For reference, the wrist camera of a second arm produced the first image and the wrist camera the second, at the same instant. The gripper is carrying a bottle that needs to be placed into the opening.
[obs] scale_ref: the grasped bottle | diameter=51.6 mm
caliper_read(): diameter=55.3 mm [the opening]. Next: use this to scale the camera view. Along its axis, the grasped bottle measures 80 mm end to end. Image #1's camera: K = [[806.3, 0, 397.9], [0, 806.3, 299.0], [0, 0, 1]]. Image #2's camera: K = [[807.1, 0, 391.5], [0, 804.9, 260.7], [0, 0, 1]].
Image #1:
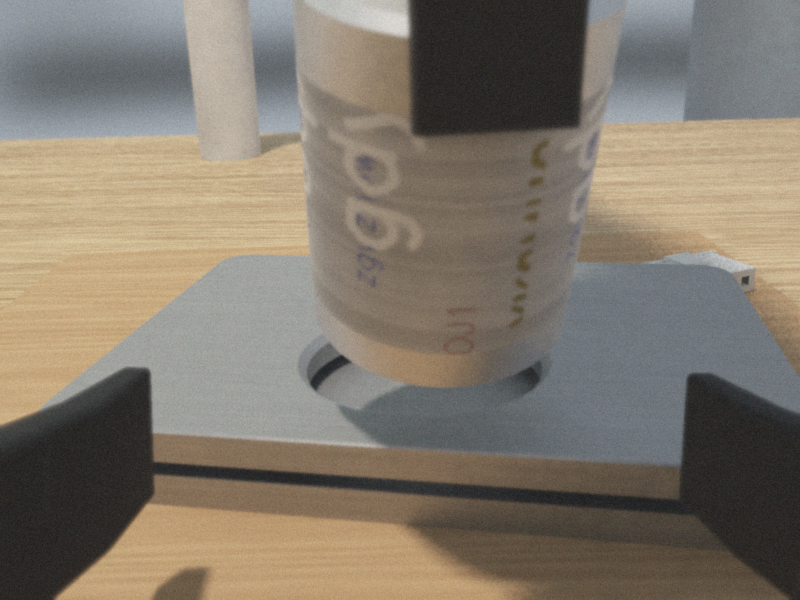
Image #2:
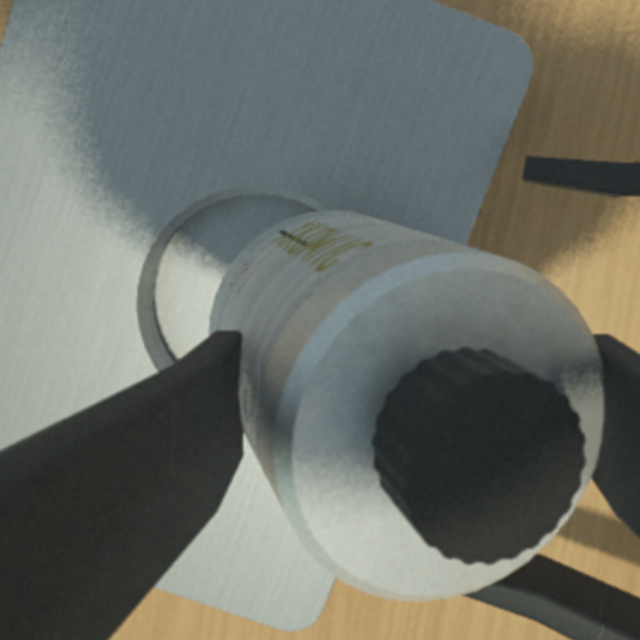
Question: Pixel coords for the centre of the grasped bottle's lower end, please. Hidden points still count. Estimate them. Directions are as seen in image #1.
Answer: (438, 304)
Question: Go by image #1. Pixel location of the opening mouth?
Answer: (423, 356)
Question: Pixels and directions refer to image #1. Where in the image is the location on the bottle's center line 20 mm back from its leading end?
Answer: (443, 224)
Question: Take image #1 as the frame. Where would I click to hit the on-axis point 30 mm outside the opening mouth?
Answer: (421, 233)
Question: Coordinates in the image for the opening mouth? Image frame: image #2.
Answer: (259, 308)
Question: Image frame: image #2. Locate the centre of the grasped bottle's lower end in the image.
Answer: (327, 327)
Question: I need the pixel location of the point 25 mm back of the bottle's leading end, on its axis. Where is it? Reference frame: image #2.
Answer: (362, 356)
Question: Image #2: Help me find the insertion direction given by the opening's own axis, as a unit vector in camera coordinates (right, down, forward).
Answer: [-0.01, -0.14, 0.99]
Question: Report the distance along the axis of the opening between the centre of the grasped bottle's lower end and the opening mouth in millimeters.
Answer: 19.5 mm
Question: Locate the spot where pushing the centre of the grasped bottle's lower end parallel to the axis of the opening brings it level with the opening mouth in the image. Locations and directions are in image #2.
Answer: (332, 309)
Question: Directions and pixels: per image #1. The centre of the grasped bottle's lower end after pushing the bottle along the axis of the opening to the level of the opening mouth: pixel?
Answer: (439, 389)
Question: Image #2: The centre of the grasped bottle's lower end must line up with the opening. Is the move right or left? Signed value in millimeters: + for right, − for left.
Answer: -17.6
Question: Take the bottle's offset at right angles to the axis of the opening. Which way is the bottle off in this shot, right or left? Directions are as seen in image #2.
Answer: It's off to the right.
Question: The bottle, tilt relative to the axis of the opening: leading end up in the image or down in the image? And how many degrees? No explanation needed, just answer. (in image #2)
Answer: 1 degree up
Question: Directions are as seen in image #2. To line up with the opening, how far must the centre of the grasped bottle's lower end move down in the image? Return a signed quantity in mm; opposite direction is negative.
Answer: -0.2
